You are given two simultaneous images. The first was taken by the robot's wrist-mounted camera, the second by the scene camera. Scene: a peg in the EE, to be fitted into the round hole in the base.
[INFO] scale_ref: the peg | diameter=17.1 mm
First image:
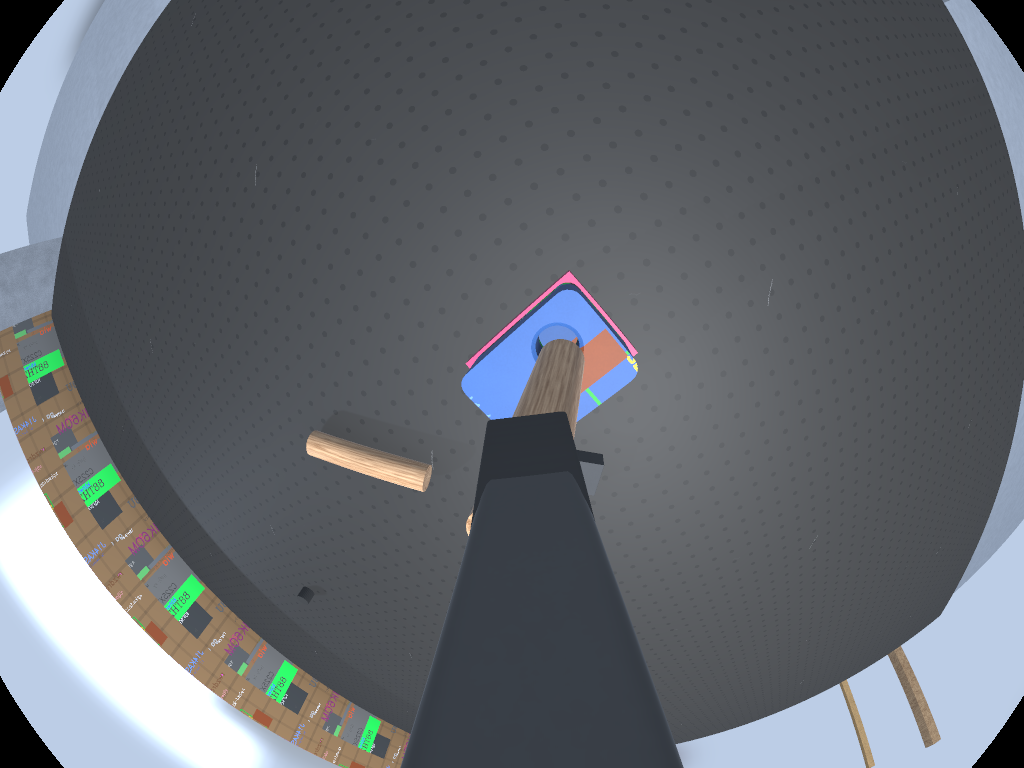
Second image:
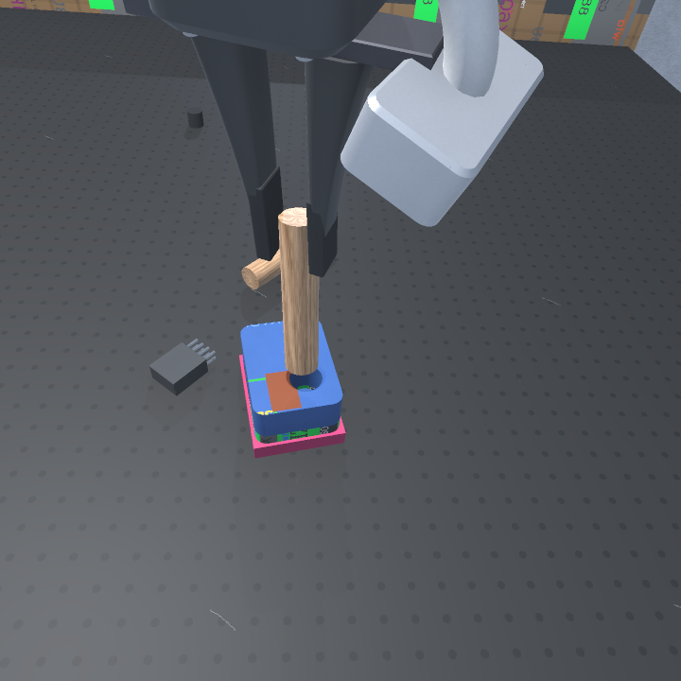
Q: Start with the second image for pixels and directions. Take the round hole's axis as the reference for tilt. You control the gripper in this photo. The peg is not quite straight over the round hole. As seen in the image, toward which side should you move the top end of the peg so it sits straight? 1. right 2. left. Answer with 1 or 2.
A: 1
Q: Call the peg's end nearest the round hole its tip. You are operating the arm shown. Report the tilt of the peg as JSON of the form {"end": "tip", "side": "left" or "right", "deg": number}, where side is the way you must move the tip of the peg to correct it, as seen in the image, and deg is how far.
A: {"end": "tip", "side": "left", "deg": 2}
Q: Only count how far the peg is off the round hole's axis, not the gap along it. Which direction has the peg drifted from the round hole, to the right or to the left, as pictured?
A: It has drifted to the left.
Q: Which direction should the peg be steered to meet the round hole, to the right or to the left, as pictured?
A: It should be steered to the right.
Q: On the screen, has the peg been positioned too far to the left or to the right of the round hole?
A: It has been positioned too far to the left.
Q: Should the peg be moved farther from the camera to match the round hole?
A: Yes
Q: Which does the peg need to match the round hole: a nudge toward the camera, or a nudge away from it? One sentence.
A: It needs a nudge away from the camera.
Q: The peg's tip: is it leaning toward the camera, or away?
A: toward
